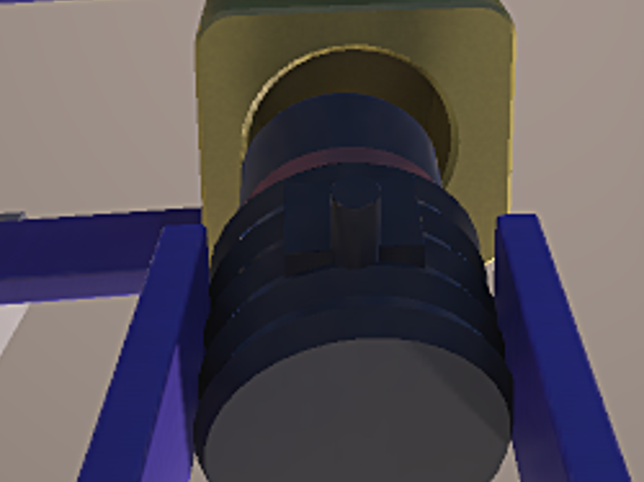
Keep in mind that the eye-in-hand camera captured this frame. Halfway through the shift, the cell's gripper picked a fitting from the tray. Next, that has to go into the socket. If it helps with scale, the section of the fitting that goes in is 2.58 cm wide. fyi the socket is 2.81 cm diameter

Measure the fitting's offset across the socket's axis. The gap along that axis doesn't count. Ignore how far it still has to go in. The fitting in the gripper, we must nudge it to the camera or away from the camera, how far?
To the camera, 0.8 mm.
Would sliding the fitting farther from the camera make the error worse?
Yes
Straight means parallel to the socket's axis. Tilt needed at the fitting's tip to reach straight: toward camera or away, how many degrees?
Away, 11°
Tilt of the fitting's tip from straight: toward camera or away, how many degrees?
Toward, 11°
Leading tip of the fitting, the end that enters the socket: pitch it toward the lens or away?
Away
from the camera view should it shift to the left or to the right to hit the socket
to the right
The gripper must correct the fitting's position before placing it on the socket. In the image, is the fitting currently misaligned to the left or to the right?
To the left
